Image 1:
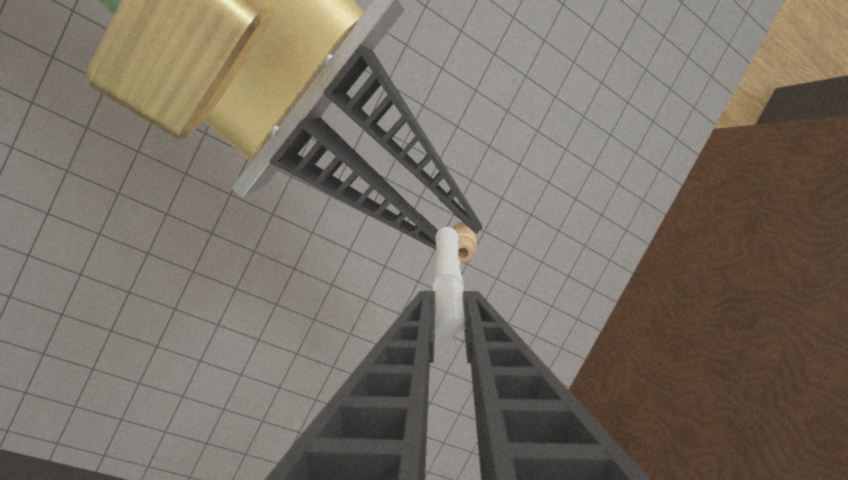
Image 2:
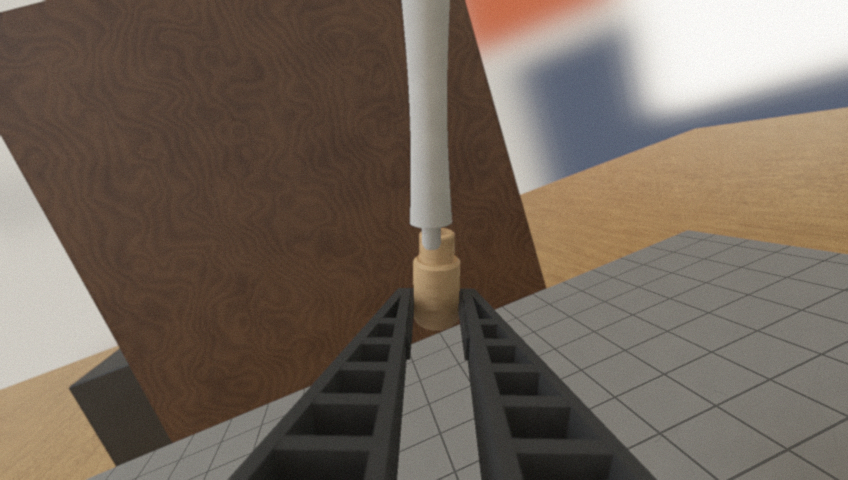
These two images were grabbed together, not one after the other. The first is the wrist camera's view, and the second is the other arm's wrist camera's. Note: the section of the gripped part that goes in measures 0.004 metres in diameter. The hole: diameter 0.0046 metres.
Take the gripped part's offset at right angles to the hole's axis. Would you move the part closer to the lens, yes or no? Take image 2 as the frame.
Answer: No

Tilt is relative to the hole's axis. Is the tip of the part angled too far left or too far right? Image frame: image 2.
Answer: Too far right

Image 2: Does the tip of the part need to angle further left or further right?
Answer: Further left

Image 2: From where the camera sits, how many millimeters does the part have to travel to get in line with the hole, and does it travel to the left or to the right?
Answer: 1.2 mm, to the right

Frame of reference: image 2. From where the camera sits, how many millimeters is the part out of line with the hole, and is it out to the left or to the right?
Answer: 1.2 mm, to the left
